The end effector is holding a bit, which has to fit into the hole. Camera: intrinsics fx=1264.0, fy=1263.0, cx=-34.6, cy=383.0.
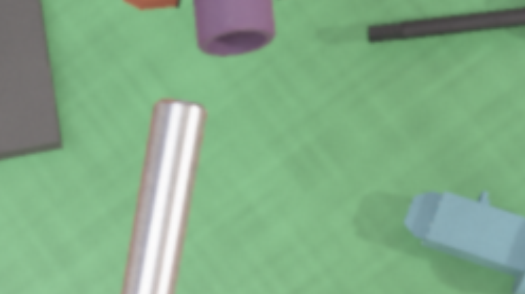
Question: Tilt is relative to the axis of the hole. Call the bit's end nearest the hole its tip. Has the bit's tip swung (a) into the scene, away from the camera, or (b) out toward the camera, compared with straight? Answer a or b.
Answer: b
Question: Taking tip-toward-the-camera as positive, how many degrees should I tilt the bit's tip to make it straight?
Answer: -9.9 degrees
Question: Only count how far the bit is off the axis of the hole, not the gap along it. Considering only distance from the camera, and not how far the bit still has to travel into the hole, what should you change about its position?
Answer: Move it farther from the camera
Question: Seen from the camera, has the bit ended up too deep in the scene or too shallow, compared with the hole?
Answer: Too shallow
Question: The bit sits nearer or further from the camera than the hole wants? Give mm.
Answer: Nearer, 3.4 mm.
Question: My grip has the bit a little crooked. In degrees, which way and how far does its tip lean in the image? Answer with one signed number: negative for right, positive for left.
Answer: -15.5°
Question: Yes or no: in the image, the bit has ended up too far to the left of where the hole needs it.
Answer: Yes
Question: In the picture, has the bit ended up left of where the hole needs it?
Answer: Yes
